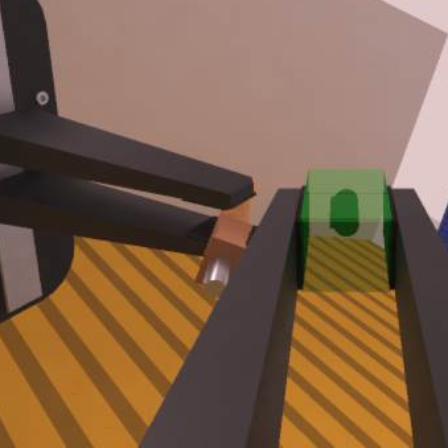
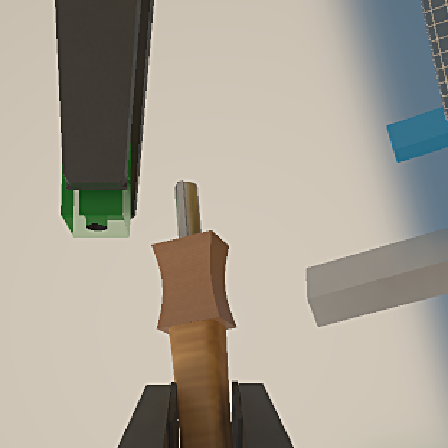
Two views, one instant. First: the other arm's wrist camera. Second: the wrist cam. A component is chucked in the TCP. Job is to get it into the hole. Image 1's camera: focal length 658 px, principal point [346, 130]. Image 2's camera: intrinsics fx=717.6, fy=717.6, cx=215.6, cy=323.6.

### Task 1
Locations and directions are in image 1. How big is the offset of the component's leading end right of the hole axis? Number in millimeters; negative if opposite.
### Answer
-22.0

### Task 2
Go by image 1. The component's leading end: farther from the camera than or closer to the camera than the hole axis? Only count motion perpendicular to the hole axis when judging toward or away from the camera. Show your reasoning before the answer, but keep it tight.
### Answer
Image 1: tip at [215, 289], hole at [346, 199]
Image 2: tip at [186, 186], hole at [96, 227]
Let g be the gap along the axis, d the offset away from image 1's camera, and s the offset to the right in image 1
s ≈ -22.0 mm
In image 1 it looks -18.4 mm out along the axis: 0.38 g - 0.9 d - 0.2 s = -18.4
In image 2 it looks -8.2 mm out along the axis: 0.95 g - 0.12 d + 0.3 s = -8.2
Solving: g = 1.6 mm, d = 26.0 mm
So: farther

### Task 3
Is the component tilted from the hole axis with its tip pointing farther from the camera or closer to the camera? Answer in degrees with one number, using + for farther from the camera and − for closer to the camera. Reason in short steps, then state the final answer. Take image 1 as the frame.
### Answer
Tip at [215, 289]
50 mm back along its center line: [236, 209]
If it were straight, that would be at [249, 197]
The difference has a component of 14.2 px farther from the camera
At about 3.28 px/mm, that's 14.2 / 3.28 = 4.3 mm
Its back end leans asin(4.3 / 50) = 5° that way, so its tip points closer to the camera
So: -5

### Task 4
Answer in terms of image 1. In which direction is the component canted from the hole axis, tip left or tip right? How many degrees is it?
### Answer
3° right

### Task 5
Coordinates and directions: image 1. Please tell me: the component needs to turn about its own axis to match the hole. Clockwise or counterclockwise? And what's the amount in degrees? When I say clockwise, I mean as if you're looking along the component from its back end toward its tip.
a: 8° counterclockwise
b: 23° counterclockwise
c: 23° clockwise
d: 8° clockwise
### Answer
c
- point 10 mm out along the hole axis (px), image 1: [346, 181]
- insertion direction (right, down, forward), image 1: [0.00, 0.28, -0.96]
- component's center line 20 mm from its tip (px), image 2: [194, 289]
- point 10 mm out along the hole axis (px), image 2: [95, 271]
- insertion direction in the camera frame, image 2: [-0.01, -0.98, 0.20]
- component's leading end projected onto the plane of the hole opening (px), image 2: [186, 178]
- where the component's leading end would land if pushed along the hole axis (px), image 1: [213, 293]
